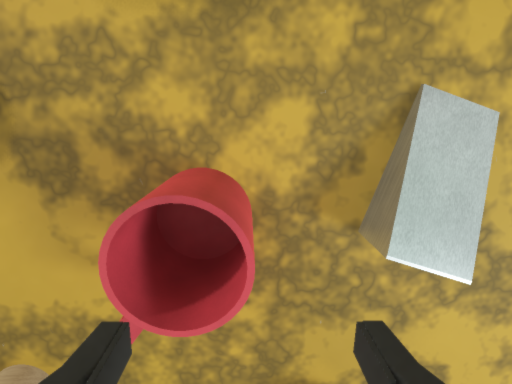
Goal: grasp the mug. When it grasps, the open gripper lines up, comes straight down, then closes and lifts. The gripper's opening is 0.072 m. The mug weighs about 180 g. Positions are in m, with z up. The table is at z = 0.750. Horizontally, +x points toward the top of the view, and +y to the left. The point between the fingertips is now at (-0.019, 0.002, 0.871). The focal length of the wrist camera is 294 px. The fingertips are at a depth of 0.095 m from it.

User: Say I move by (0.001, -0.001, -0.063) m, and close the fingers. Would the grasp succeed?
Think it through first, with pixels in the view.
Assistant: Open fingertips: (179, 251) and (315, 251)
Their height above the table: 0.059 m
Way in: clear.
The fingers overlap it by 0.021 m from their tips.
Width at the pads: 0.003 m
Once gripped, the pads press on it head-on.
Weight: about 180 g
Center of mass: (188, 241), 0.037 m horizontally from the middle of where it's gripped
The pads can hold that.
Answer: Yes
